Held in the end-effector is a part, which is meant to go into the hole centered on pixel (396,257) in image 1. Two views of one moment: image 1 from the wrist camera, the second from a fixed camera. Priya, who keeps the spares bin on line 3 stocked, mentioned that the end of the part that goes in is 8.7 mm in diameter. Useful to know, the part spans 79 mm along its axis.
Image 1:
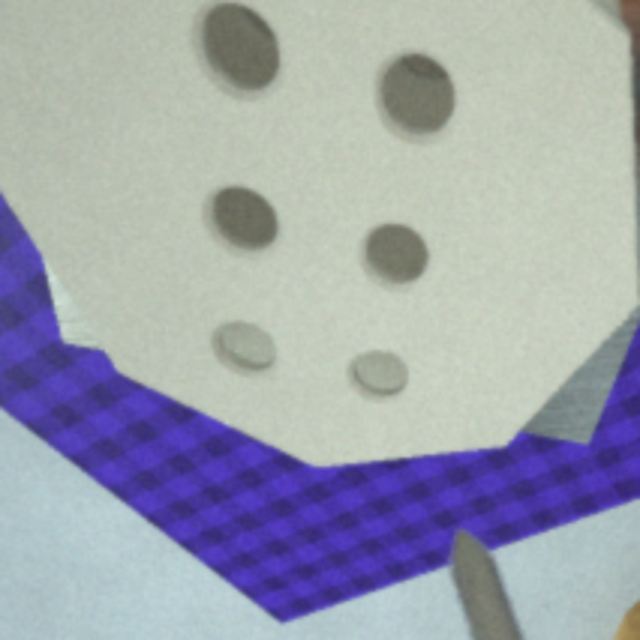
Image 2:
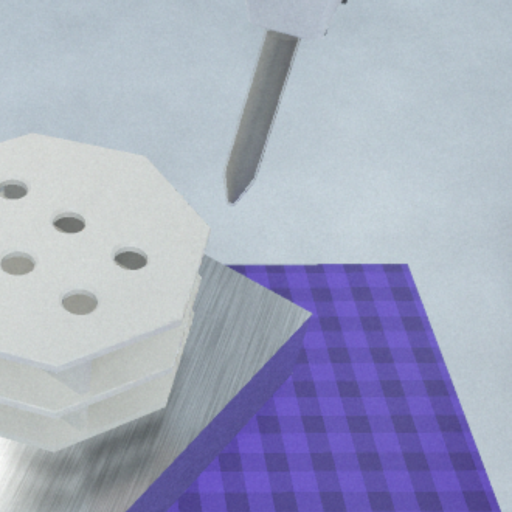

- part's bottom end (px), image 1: [460, 532]
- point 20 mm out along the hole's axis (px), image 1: [381, 335]
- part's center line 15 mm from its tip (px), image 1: [483, 596]
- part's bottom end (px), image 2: [230, 204]
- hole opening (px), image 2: [69, 220]
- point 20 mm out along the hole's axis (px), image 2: [71, 163]
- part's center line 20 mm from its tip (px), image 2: [252, 132]
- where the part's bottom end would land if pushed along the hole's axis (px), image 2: [220, 250]
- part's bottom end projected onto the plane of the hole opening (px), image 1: [465, 469]
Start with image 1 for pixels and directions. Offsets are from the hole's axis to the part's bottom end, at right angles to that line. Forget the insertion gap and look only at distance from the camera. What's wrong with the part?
Too far from the camera.
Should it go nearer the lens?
Yes
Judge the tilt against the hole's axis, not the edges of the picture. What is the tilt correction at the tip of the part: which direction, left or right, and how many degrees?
Right, 17.0°
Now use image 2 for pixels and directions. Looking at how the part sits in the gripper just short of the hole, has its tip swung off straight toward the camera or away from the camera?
Its tip has swung 16.0° toward the camera.
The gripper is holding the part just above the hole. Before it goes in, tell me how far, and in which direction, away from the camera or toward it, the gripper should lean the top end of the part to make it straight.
16.0 degrees, toward the camera
